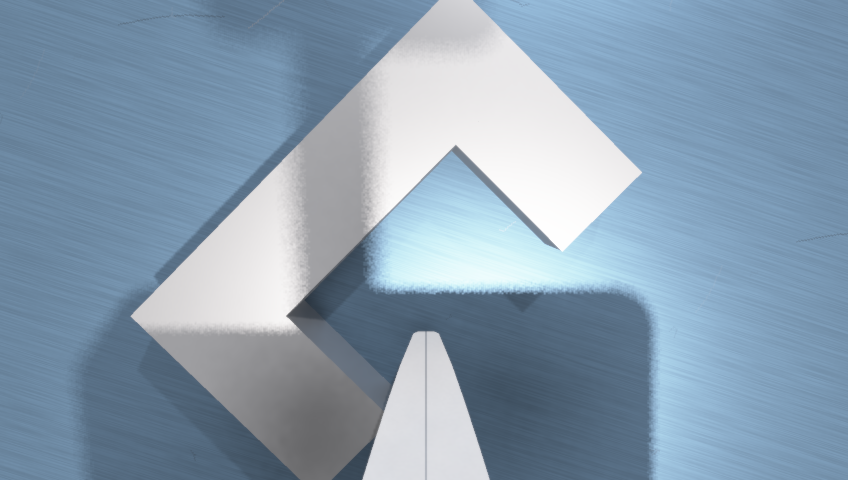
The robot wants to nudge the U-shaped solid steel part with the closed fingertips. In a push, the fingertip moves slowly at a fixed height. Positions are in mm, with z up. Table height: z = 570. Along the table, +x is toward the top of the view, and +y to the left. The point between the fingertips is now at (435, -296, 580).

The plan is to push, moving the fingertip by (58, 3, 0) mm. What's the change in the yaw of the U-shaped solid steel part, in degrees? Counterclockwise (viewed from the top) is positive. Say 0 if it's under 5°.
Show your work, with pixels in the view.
The push goes from (426, 337) to (411, 72).
In the view, it goes mostly up.
The center of mass is at (371, 225).
The push's line passes right of the center of mass.
Pushing up, right of the center of mass, turns it counterclockwise.
Answer: 18

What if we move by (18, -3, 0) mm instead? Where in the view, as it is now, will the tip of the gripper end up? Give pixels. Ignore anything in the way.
(441, 257)

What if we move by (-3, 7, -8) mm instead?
(397, 343)

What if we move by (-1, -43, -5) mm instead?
(613, 337)

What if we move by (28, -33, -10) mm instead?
(566, 211)

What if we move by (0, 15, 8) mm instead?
(355, 345)

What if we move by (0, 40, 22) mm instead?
(218, 360)
